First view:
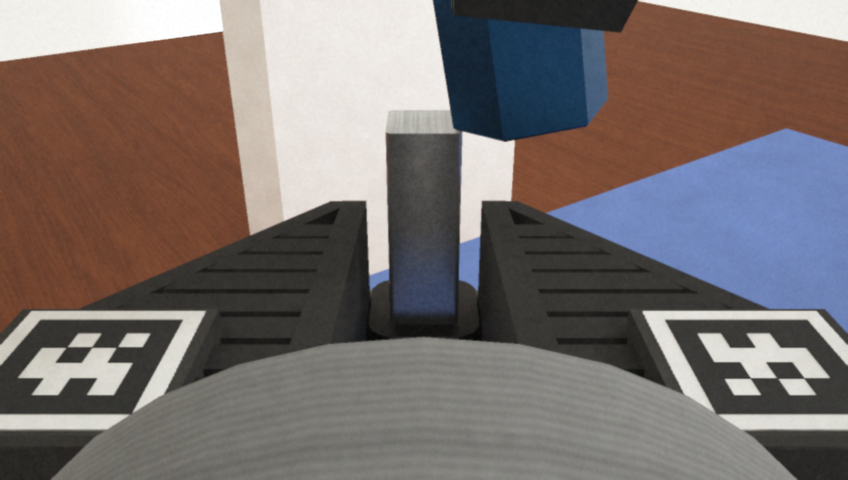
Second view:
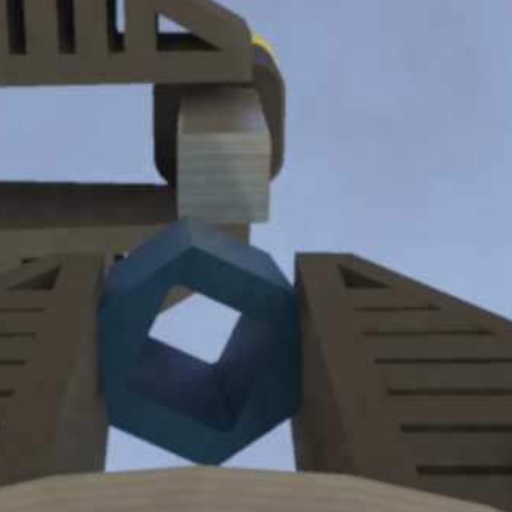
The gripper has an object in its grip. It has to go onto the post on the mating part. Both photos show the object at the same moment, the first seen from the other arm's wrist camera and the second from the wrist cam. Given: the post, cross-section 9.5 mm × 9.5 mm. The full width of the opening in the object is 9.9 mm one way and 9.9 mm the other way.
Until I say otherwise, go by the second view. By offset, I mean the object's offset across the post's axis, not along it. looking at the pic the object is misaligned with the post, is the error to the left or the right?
to the left
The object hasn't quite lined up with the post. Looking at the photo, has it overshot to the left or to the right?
It has overshot to the left.
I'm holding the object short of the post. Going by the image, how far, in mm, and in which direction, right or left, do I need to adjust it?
3.6 mm, right
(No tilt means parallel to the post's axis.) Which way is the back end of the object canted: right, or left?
It's canted right.
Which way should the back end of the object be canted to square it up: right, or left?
It should be canted left.
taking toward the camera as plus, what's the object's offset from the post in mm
-13.0 mm
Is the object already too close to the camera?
No
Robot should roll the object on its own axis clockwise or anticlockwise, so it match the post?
anticlockwise
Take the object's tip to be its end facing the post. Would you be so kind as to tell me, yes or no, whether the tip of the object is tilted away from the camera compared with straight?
Yes
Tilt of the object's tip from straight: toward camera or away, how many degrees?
Away, 10°
